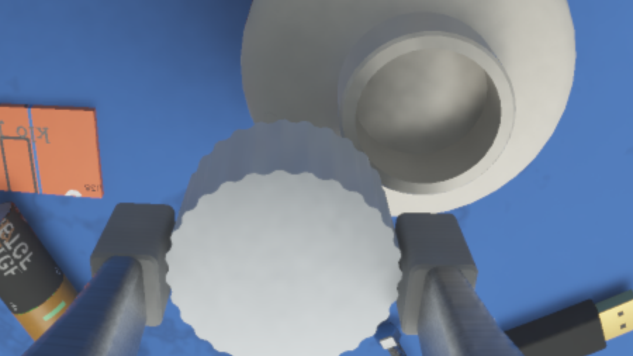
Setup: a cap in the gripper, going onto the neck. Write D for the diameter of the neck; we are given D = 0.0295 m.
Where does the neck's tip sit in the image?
(429, 119)
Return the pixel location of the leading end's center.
(285, 214)
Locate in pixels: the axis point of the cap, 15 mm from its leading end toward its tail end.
(283, 262)
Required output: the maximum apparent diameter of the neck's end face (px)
172 px
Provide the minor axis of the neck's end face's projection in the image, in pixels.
155 px
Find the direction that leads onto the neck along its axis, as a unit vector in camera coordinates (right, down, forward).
[0.06, -0.46, 0.89]
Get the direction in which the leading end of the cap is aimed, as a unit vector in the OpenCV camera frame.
[0.03, -0.39, 0.92]
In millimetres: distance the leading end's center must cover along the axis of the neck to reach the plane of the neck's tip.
3.7 mm
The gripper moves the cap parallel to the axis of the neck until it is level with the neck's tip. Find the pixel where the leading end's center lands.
(286, 203)
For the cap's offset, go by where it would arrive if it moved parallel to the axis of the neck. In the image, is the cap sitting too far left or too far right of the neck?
Left
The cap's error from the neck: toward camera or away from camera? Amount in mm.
Away from camera, 13.5 mm.
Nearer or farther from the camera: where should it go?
nearer
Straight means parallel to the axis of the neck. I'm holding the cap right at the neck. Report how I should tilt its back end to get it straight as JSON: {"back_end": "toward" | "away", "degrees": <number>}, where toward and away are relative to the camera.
{"back_end": "away", "degrees": 4}
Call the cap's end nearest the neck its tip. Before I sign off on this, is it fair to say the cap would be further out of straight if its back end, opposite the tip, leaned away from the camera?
No
